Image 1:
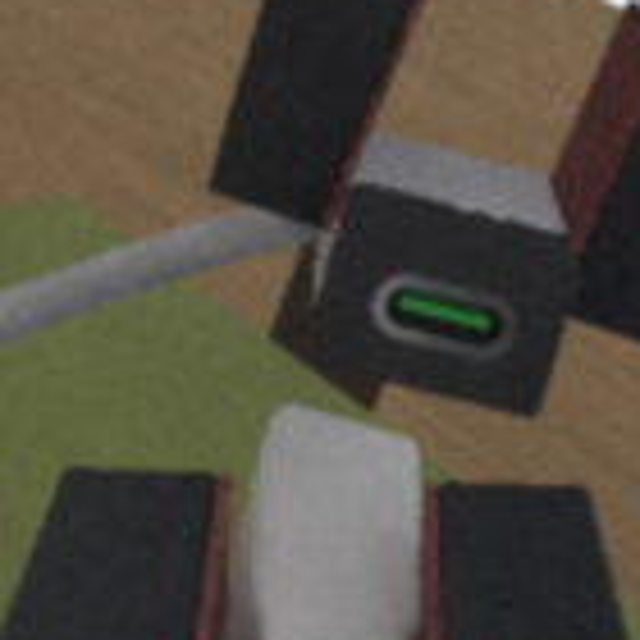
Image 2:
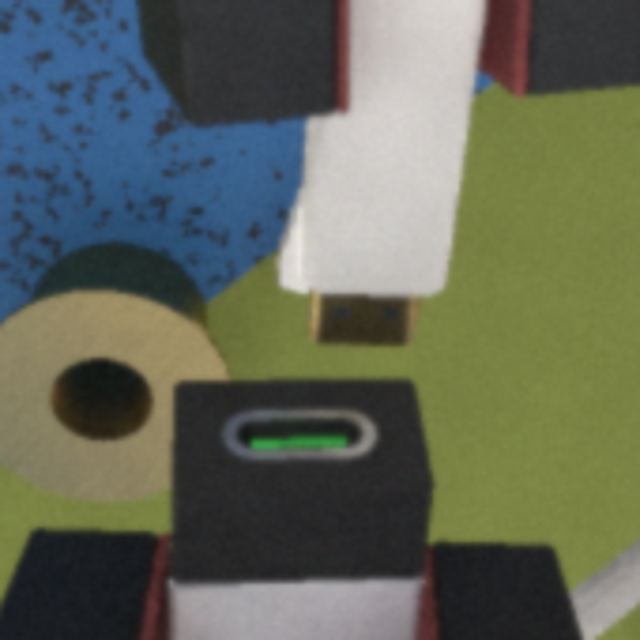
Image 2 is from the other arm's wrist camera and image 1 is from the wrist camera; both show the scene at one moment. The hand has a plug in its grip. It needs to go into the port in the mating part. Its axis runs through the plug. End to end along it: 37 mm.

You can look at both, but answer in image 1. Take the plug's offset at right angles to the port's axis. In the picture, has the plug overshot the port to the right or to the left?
It has overshot to the left.
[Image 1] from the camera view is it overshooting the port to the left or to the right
to the left
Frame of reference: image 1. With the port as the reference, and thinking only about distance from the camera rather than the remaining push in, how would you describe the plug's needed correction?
Closer to the camera
